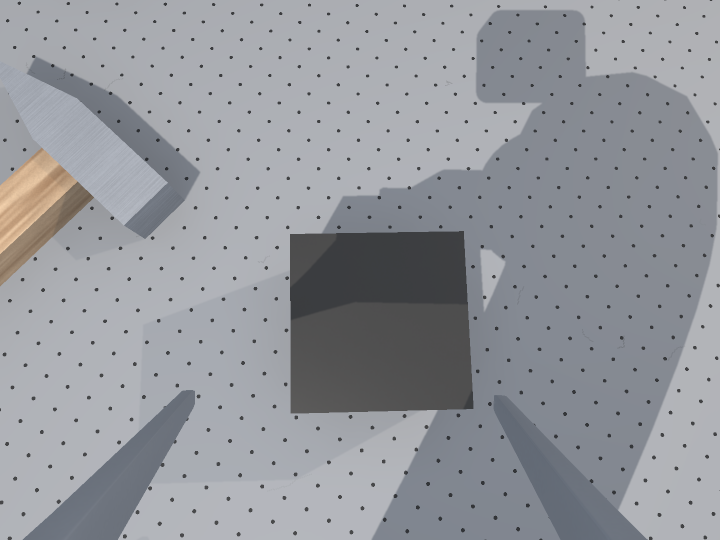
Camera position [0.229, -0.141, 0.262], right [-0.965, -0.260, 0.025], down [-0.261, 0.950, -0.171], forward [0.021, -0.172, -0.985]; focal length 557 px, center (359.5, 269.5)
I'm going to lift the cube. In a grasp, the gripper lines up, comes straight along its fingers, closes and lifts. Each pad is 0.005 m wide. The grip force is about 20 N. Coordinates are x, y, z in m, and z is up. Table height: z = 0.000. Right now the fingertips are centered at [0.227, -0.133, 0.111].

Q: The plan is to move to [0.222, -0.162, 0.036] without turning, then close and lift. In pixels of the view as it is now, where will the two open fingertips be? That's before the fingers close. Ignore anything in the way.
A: [278, 318] and [472, 321]

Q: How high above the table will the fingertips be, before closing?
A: 0.036 m

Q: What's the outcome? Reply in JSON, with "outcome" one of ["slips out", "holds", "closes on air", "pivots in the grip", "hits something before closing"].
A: {"outcome": "holds"}

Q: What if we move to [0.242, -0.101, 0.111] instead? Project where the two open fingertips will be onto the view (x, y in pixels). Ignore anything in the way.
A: [98, 503] and [409, 507]

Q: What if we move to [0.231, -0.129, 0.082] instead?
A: [203, 399] and [454, 403]
